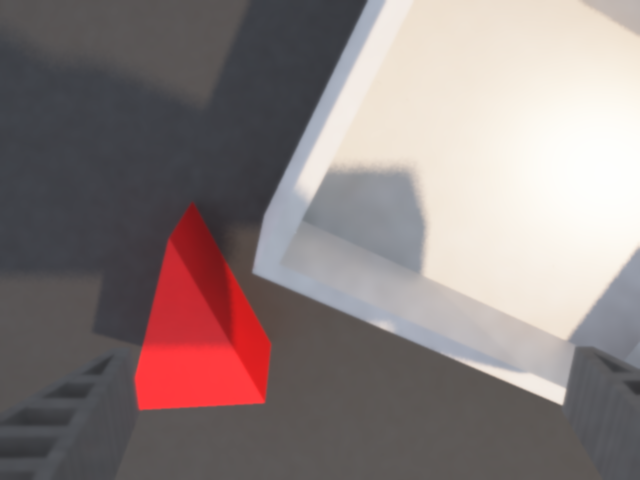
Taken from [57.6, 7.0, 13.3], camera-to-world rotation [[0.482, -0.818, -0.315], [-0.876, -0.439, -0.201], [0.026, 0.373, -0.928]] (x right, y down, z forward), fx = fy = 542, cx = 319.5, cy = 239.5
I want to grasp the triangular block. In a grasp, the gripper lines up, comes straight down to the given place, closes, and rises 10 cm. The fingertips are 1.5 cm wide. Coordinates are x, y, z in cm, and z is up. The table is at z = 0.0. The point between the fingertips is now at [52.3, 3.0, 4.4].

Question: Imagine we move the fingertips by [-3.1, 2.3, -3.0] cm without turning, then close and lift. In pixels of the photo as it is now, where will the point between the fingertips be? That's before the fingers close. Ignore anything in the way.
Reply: [206, 360]

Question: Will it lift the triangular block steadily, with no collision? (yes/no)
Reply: yes

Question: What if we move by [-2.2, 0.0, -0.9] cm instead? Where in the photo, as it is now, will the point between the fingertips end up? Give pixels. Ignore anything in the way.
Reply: [303, 424]

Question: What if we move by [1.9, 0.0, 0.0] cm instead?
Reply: [406, 303]

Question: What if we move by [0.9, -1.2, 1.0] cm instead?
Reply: [440, 402]

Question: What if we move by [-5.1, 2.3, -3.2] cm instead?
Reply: [177, 412]

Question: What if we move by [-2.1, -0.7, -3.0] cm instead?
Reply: [327, 379]

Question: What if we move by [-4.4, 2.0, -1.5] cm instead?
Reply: [186, 443]

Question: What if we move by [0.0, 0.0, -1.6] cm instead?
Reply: [348, 335]
